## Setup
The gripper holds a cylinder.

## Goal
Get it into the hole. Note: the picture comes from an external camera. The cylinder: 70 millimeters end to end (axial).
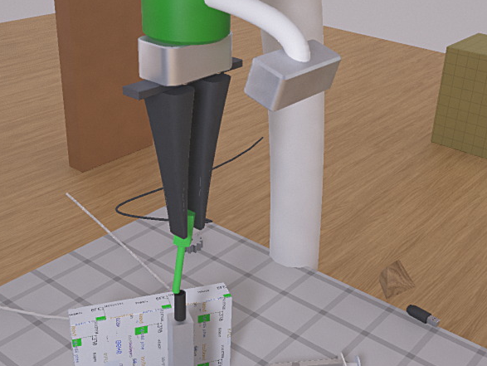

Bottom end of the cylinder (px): [175, 291]
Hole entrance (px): [179, 292]
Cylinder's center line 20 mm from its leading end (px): [178, 269]
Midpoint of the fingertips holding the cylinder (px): [187, 231]
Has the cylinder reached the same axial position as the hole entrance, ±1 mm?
Yes
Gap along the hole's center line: 0.9 mm
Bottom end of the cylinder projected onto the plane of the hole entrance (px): [175, 292]
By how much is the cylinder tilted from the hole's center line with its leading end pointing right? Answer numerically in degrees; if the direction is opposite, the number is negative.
-7.4
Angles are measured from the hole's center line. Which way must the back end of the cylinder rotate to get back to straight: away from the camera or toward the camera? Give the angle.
Toward the camera, 6.8°
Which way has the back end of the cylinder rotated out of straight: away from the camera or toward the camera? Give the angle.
Away from the camera, 6.8°
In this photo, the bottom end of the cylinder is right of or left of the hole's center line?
Left
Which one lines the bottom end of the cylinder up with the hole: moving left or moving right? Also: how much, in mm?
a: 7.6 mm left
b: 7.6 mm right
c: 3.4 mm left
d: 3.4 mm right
d
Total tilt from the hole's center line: 10.0°
